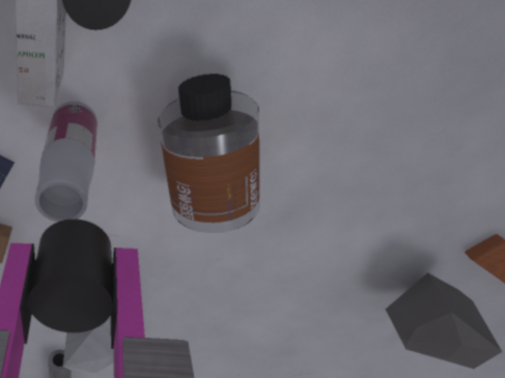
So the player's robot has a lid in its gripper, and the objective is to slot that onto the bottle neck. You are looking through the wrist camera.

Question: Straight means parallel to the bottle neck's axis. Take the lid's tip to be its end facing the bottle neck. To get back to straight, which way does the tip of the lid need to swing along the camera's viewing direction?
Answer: Toward the camera
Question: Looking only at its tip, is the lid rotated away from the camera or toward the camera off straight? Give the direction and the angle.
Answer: Away from the camera, 3°
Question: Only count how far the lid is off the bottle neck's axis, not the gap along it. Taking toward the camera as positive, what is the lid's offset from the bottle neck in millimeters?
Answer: -6.6 mm
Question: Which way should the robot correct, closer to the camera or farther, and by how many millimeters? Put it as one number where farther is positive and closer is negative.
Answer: -6.6 mm
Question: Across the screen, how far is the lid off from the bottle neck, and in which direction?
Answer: 7.8 mm to the right
